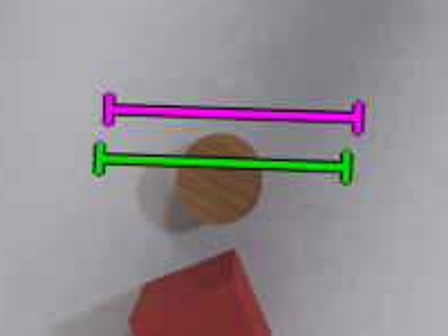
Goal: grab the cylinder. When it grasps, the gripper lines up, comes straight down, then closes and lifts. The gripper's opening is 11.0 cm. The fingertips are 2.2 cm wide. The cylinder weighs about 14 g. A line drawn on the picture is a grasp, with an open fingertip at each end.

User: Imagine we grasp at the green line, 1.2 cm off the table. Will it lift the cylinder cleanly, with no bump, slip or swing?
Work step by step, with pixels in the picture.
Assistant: Open fingertips: [99, 158] and [346, 167]
Way in: clear.
The fingers overlap it by 0.9 cm from their tips.
Width at the pads: 3.6 cm
Once gripped, the pads press on it head-on.
Weight: about 14 g
Center of mass: [220, 178], 0.7 cm horizontally from the middle of where it's gripped
The pads can hold that.
Answer: Yes
